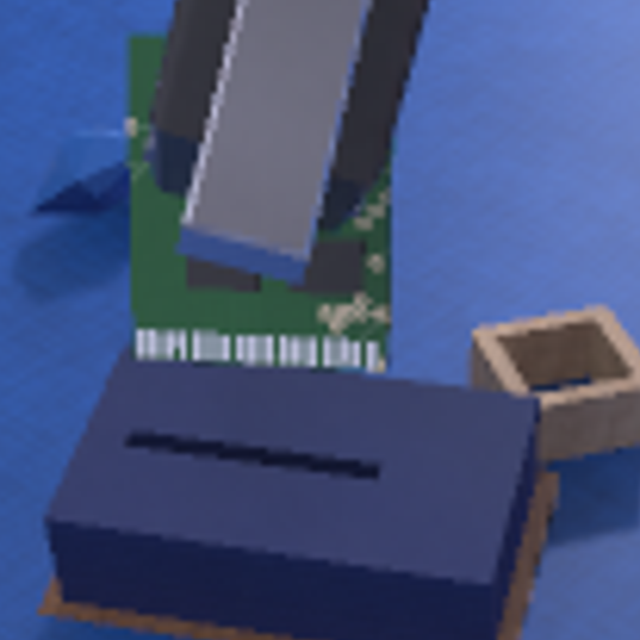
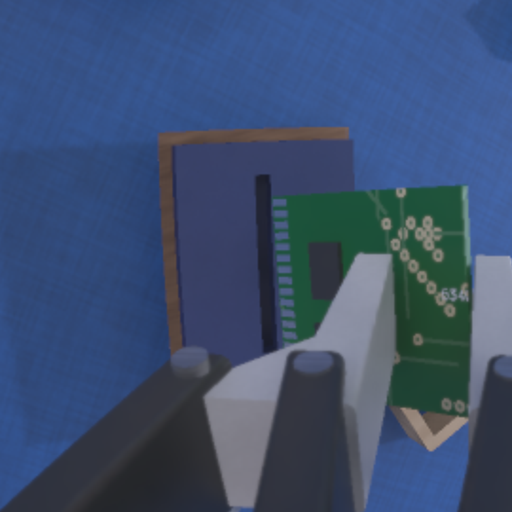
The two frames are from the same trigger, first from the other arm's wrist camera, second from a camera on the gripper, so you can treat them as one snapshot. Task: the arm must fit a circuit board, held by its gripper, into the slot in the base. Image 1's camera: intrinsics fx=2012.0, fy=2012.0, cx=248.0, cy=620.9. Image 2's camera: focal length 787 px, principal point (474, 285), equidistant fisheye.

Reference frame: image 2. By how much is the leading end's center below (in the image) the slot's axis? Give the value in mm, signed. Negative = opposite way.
2.4
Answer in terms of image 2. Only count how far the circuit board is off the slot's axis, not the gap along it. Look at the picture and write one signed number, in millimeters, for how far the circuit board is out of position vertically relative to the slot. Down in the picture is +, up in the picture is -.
+2.4 mm
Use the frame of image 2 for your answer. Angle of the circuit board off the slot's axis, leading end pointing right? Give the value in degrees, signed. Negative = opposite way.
-31
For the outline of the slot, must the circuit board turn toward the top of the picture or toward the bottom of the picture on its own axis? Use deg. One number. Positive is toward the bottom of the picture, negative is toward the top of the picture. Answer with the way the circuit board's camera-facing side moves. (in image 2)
0
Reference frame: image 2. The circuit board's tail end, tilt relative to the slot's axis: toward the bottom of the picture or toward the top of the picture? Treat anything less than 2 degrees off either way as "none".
up
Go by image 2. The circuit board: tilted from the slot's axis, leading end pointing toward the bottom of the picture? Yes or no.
yes
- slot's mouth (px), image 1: (251, 454)
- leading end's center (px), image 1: (259, 364)
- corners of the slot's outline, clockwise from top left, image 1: (130, 430), (381, 464), (376, 480), (123, 445)
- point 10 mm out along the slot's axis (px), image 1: (245, 402)
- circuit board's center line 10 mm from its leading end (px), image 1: (259, 289)
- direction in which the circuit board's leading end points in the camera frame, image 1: [0.00, 0.95, 0.31]
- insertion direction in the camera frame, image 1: [0.08, 0.66, 0.75]
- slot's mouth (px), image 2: (265, 265)
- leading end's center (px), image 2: (281, 292)
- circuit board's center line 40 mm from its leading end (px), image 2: (458, 303)
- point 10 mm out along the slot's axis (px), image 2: (274, 273)
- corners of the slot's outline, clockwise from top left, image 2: (254, 175), (270, 174), (278, 352), (263, 353)
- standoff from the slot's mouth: 17.3 mm
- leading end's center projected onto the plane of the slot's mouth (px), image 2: (266, 277)
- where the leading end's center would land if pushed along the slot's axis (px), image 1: (268, 457)
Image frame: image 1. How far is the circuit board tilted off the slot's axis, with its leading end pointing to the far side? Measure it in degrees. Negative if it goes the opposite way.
-31
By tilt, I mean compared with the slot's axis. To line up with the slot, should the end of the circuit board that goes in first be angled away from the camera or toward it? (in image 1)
away
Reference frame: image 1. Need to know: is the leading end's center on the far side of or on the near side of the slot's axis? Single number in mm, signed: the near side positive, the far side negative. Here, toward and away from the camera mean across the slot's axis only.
0.9
